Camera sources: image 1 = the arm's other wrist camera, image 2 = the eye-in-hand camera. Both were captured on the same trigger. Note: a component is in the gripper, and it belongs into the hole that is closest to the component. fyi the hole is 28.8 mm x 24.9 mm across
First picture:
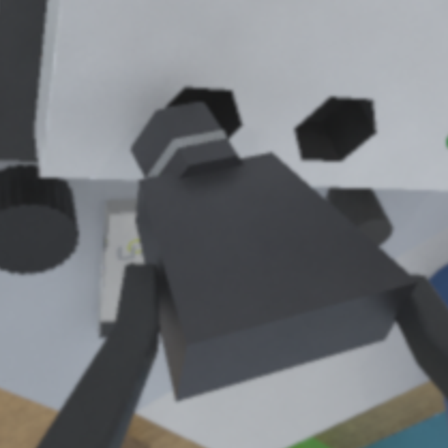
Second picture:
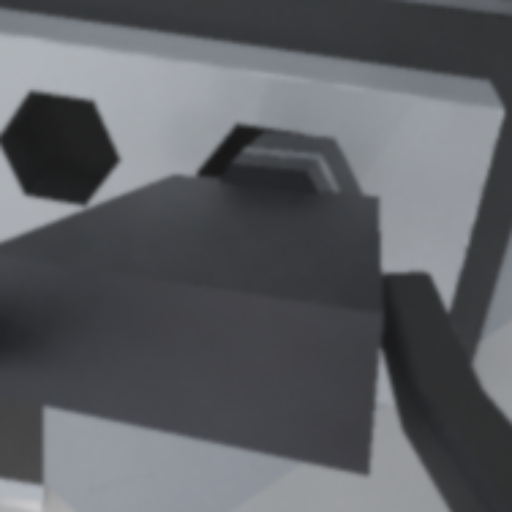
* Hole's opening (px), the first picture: (198, 123)
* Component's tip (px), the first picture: (174, 138)
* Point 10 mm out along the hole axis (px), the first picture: (205, 144)
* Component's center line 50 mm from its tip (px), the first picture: (247, 262)
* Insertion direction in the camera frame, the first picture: [-0.16, -0.76, 0.63]
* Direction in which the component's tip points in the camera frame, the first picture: [-0.34, -0.74, 0.58]
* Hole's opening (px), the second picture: (261, 183)
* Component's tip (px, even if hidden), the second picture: (298, 190)
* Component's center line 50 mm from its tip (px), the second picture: (223, 285)
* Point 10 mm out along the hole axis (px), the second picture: (257, 200)
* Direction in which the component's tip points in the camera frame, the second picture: [0.38, -0.36, 0.85]
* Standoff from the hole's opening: 5 mm
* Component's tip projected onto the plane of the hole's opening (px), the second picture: (300, 181)
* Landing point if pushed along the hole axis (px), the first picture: (170, 127)
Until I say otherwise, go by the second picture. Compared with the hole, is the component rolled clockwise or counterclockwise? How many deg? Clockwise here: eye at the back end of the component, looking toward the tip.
Counterclockwise, 8 degrees
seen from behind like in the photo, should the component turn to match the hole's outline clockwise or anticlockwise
clockwise
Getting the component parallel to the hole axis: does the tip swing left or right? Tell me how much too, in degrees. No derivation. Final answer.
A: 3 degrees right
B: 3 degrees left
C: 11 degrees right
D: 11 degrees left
D
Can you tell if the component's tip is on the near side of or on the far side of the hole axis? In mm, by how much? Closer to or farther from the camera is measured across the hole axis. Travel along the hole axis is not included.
Near side, 2 mm
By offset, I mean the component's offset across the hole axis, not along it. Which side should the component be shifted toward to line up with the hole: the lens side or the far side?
the far side
